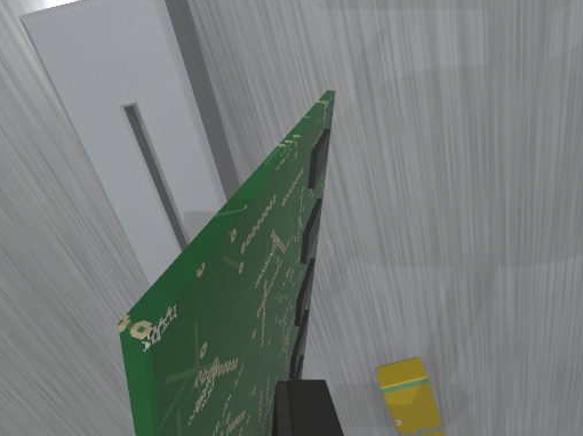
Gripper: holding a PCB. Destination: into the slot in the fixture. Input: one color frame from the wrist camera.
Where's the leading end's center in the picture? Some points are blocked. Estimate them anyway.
[310, 279]

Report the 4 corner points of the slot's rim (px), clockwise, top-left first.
[124, 112], [137, 110], [237, 369], [229, 370]

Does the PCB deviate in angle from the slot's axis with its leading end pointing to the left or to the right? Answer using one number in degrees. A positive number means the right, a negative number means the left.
20

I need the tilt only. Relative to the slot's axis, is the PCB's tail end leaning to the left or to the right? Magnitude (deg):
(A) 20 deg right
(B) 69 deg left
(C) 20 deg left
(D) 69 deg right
C

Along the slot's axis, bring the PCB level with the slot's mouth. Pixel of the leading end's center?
[304, 250]

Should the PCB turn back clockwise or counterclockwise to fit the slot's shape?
counterclockwise

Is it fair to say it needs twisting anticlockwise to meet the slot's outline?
Yes

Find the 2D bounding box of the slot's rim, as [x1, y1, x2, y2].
[124, 110, 237, 370]

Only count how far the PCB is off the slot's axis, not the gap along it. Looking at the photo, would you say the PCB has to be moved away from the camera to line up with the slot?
Yes

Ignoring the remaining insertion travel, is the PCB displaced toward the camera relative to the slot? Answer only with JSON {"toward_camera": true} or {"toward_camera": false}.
{"toward_camera": true}

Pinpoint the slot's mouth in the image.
[192, 266]

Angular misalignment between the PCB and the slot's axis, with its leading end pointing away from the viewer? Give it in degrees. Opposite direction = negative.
3

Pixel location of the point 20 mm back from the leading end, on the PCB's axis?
[290, 343]

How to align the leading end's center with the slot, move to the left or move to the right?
Left

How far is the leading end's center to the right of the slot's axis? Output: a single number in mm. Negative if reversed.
31.2
